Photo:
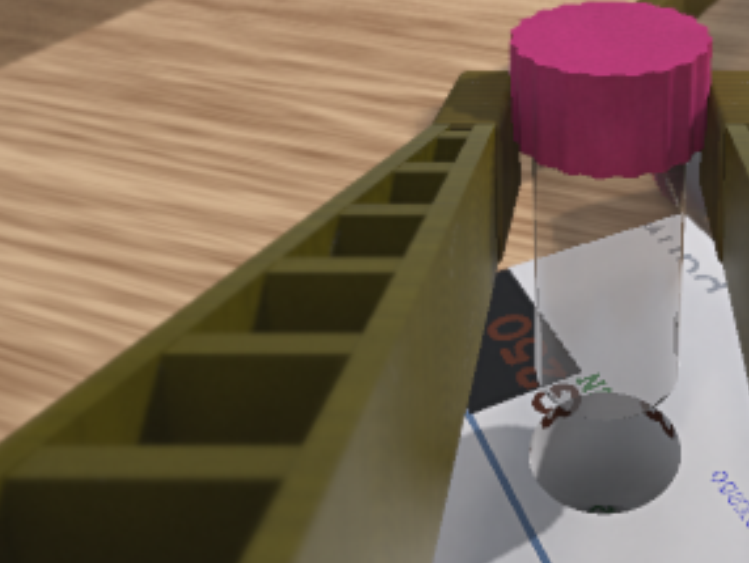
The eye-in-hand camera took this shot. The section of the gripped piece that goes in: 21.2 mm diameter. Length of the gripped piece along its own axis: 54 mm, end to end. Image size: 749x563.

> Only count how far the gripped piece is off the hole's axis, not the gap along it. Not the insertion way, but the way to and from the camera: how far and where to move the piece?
3.9 mm closer to the camera
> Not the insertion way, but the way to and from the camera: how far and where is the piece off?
3.9 mm too far from the camera
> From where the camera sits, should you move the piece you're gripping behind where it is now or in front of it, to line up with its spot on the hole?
In front
